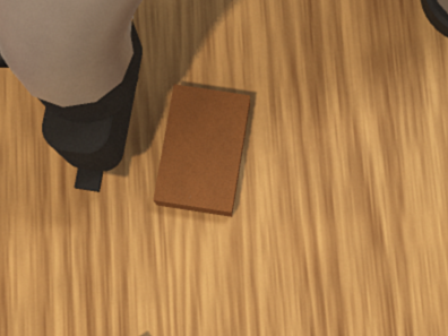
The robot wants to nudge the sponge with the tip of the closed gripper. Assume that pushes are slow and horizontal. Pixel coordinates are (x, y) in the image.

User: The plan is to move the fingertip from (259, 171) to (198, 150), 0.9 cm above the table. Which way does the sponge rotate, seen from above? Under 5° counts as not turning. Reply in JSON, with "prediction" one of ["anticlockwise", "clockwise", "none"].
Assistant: {"prediction": "none"}

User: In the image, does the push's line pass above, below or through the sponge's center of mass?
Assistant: Through it
